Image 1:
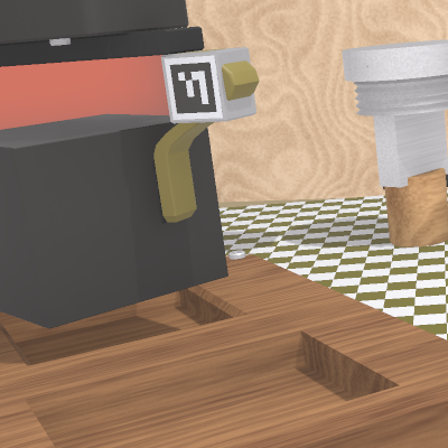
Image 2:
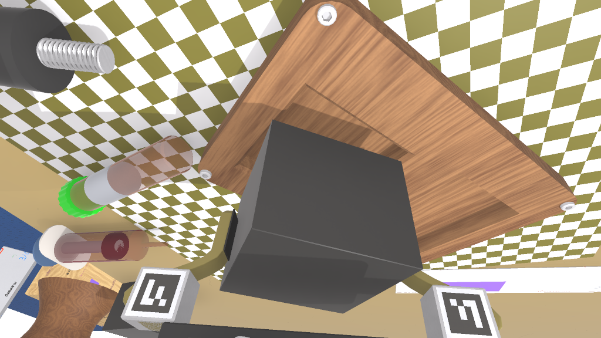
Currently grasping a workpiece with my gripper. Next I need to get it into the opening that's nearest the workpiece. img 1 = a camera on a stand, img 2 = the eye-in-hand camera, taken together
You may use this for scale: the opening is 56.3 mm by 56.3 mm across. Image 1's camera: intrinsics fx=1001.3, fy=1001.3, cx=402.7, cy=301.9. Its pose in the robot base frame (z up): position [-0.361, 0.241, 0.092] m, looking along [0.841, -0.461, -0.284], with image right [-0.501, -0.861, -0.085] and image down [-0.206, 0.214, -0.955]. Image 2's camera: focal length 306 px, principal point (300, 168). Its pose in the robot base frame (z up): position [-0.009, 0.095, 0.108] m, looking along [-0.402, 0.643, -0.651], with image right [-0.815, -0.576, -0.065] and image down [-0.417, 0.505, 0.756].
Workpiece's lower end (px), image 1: (94, 287)
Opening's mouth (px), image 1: (114, 314)
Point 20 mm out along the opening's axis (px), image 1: (102, 248)
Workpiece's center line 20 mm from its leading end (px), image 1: (82, 219)
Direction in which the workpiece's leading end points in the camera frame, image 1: [0.08, 0.96, 0.28]
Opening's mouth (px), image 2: (319, 161)
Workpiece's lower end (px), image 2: (313, 181)
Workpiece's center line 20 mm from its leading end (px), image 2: (311, 219)
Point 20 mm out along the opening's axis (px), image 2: (318, 196)
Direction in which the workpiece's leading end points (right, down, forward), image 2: [0.07, -0.76, 0.65]
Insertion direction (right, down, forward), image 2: [0.07, -0.76, 0.65]
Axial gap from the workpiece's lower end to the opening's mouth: 9.1 mm
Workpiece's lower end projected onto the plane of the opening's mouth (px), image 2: (314, 166)
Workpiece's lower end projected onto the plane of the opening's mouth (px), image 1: (100, 317)
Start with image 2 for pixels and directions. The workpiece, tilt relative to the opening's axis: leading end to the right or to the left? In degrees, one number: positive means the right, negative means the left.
0
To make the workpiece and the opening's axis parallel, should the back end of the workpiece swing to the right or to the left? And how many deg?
0 degrees
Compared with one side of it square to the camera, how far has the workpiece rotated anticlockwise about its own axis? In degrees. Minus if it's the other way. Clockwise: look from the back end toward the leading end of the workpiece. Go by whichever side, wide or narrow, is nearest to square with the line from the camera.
-21
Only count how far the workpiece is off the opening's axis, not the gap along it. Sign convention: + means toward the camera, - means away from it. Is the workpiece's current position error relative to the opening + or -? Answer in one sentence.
The error is -.
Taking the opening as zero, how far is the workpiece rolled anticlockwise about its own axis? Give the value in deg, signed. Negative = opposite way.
+15
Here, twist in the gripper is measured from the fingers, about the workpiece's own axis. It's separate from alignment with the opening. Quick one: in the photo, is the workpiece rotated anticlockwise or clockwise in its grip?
It's rotated clockwise in its grip.
